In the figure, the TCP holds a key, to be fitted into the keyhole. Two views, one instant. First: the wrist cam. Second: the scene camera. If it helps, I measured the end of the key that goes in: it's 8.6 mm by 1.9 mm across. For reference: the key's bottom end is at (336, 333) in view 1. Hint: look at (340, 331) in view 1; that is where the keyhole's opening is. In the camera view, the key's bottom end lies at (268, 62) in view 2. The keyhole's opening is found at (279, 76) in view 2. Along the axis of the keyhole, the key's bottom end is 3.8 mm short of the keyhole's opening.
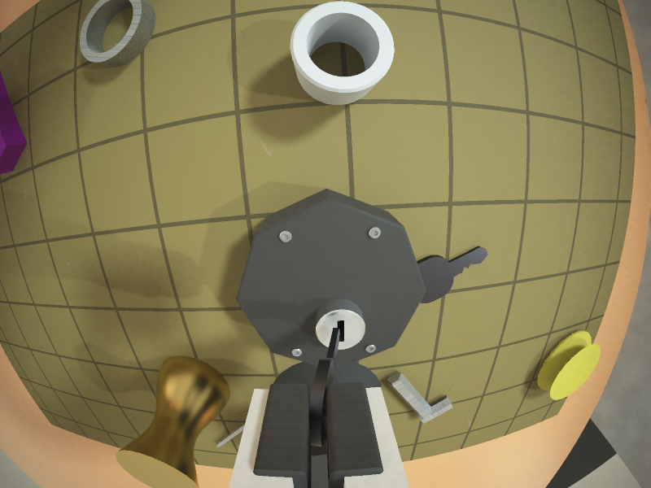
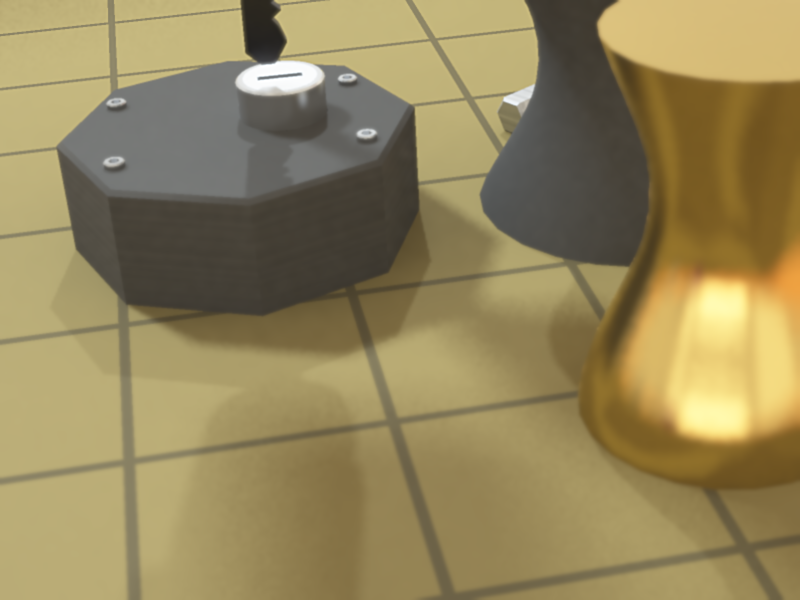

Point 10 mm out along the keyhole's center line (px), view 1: (343, 348)
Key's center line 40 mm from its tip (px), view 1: (316, 430)
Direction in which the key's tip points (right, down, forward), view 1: [0.15, -0.33, 0.93]
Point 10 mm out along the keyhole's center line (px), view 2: (275, 28)
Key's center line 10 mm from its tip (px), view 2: (264, 17)
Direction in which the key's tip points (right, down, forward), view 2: [0.01, 0.76, 0.65]
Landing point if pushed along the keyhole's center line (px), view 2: (270, 80)
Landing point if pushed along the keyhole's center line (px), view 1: (336, 326)
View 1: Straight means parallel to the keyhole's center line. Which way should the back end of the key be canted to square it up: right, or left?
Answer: It should be canted right.
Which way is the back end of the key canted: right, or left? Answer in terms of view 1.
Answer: It's canted left.
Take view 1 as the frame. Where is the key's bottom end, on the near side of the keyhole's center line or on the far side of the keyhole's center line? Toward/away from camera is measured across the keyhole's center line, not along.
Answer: Near side
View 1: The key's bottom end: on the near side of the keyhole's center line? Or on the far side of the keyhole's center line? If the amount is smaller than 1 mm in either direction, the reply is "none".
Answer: Near side
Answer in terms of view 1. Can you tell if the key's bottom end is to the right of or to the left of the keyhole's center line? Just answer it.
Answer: Left
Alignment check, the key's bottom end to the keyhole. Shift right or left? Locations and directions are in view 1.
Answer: Right
